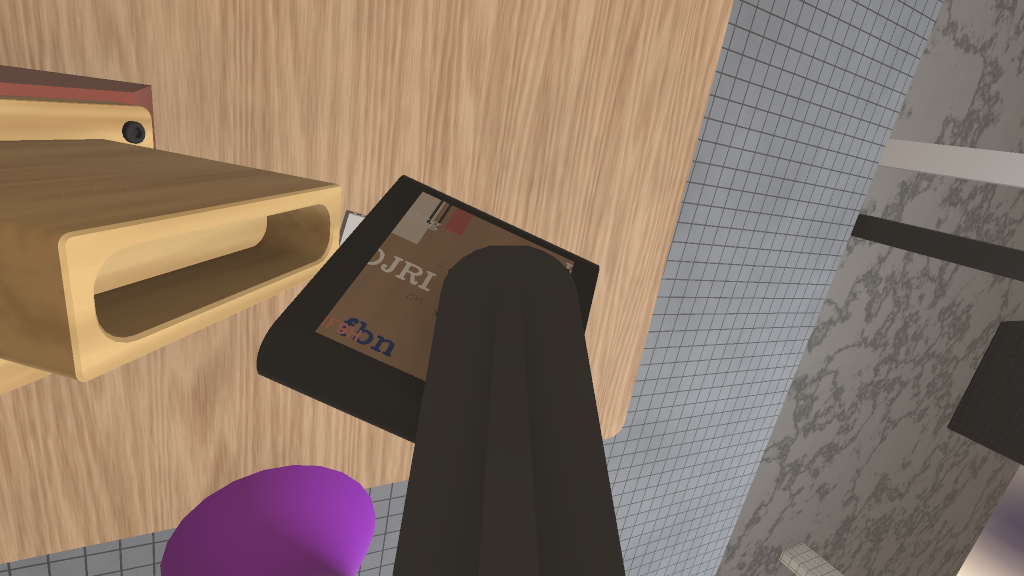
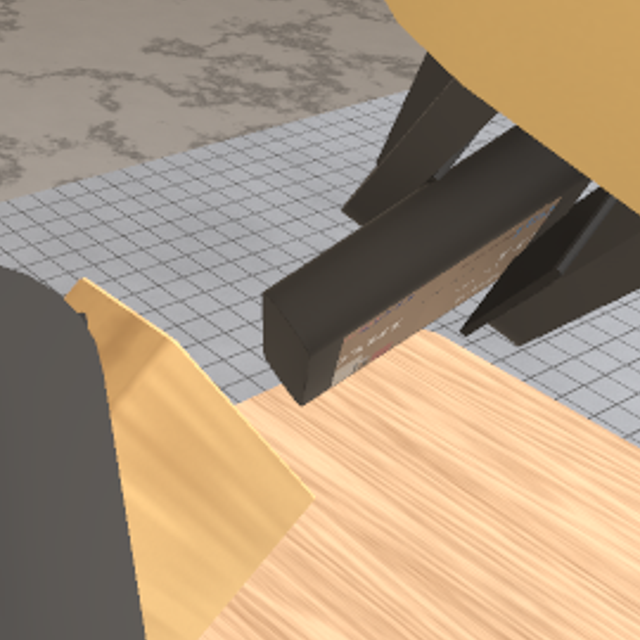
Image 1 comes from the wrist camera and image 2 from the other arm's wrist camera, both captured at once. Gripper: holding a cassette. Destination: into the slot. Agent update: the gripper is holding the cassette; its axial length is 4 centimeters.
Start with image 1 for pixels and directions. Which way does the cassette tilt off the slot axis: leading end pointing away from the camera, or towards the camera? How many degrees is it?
towards, 12 degrees

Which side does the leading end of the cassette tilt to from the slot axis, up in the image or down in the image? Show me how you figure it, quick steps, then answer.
Leading end at (344, 259)
10 mm back along its center line: (401, 285)
If it were straight, that would be at (402, 271)
The difference has a component of 13.2 px down in the image
At about 6.26 px/mm, that's 13.2 / 6.26 = 2.1 mm
Its back end leans asin(2.1 / 10) = 12° that way, so its leading end points up in the image
So: up

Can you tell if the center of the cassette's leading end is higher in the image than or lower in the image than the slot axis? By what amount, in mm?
higher, 2.9 mm

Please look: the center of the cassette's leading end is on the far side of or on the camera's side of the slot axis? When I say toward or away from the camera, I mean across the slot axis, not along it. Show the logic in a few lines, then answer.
Image 1: leading end at (344, 259), slot at (248, 256)
Image 2: leading end at (283, 355), slot at (209, 396)
Let g be the gap along the axis, d the offset away from image 1's camera, and s the offset downward in image 1
s ≈ -2.9 mm
In image 1 it looks 13.5 mm out along the axis: 0.81 g + 0.59 d + 0.01 s = 13.5
In image 2 it looks 4.2 mm across the axis (right is positive): 0.78 d + 0.62 s = 4.2
Solving: g = 11.1 mm, d = 7.7 mm
So: far side

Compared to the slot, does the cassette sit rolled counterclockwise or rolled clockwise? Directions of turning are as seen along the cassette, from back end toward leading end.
counterclockwise

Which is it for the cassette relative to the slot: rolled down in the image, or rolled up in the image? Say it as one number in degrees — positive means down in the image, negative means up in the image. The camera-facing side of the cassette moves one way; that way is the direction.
23

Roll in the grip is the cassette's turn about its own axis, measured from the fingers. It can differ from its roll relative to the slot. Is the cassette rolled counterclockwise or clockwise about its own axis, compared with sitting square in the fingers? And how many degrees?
clockwise, 11 degrees
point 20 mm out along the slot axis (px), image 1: (370, 284)
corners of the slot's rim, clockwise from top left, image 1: (93, 258), (333, 201), (331, 256), (104, 350)
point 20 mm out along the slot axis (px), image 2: (306, 279)
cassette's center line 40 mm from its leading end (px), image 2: (538, 189)
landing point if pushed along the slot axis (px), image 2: (230, 419)
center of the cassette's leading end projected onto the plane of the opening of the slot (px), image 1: (282, 245)
